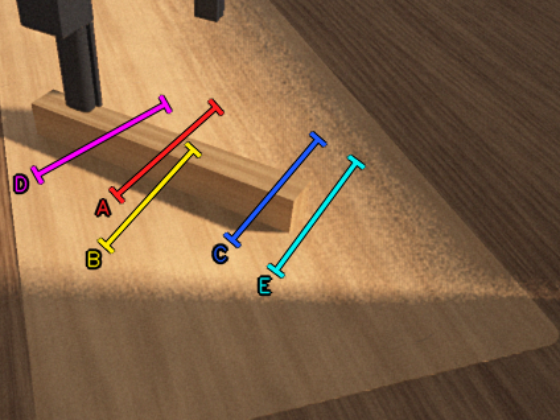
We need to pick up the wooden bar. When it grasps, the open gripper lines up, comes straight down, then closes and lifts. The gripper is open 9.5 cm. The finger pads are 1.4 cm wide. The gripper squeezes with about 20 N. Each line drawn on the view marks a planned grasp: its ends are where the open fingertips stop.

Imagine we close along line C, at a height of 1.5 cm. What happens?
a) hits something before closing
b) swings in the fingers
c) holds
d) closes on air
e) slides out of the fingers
c
